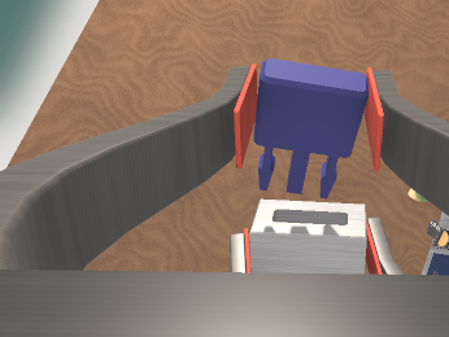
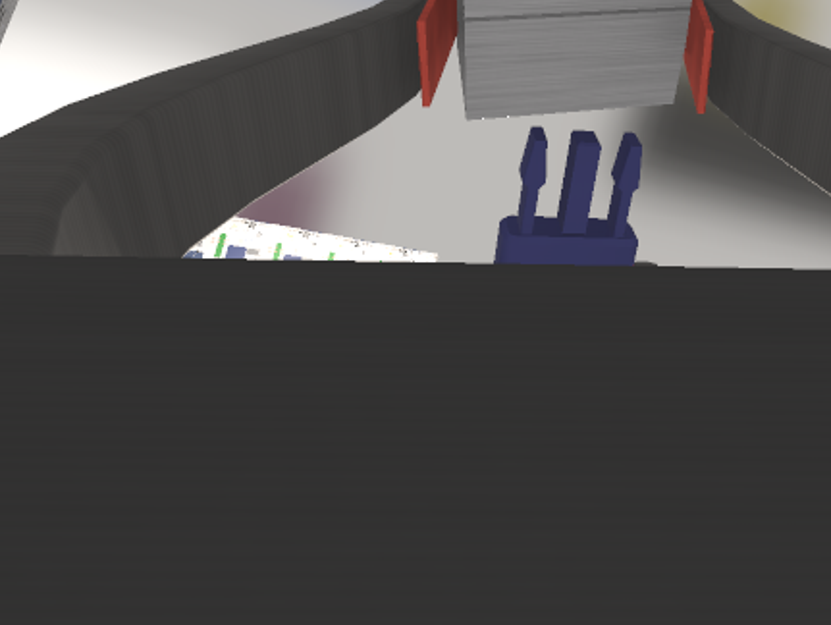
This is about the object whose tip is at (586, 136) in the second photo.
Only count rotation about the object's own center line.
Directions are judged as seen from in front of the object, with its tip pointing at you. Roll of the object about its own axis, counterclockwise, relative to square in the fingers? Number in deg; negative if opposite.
2

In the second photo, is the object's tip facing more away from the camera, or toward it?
Toward
